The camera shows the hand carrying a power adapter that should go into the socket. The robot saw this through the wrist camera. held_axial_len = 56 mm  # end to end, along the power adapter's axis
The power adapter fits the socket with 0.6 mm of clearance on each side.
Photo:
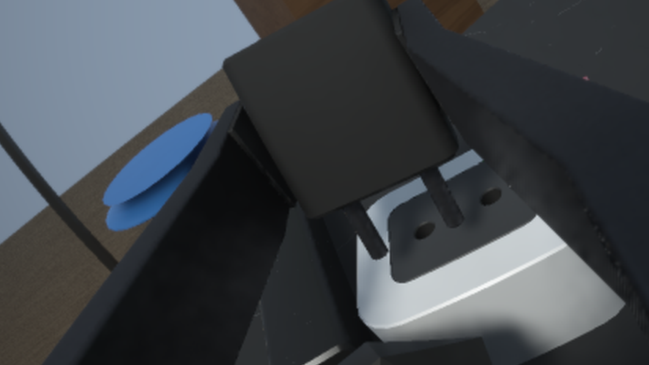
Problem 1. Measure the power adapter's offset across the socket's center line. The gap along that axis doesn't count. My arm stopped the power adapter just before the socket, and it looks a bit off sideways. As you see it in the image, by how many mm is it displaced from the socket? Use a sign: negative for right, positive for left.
+11.2 mm
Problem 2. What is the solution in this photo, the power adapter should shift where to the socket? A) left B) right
B
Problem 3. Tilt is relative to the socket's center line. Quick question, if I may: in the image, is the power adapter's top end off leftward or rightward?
It is off 6° rightward.
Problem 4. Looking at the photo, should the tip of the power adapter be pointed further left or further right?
It should be pointed further right.
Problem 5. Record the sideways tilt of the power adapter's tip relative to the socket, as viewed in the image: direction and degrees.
Left, 6°
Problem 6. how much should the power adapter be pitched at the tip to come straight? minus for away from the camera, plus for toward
-12°
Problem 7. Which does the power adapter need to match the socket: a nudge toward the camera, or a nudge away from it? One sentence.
It needs a nudge away from the camera.
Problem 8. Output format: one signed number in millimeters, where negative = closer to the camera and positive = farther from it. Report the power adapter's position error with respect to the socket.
-10.9
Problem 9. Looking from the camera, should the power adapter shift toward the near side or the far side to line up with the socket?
Far side
